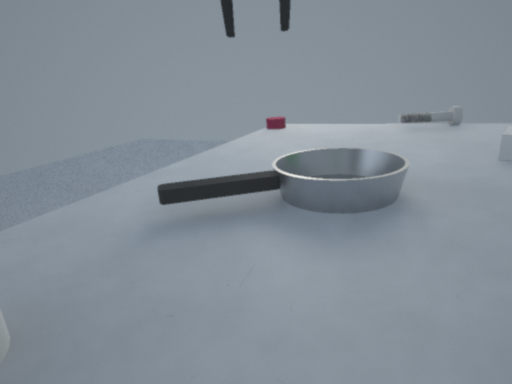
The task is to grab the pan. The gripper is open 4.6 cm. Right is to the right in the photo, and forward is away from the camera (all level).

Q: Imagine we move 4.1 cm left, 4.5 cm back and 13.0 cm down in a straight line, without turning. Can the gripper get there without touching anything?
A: Yes
